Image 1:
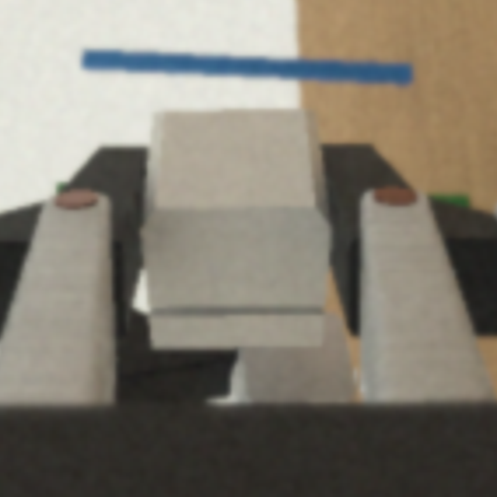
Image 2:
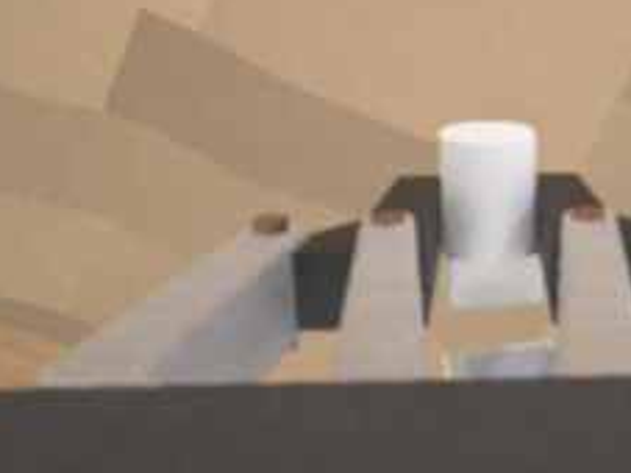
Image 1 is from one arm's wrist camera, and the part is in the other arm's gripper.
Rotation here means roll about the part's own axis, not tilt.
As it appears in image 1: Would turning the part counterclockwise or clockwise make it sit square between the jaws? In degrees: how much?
8° counterclockwise
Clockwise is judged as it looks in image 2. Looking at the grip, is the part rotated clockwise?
No
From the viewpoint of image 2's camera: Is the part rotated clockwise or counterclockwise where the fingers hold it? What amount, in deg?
8° counterclockwise
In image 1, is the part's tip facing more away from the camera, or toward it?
Toward
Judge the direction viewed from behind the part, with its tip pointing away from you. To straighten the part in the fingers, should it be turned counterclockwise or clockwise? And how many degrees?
8° clockwise
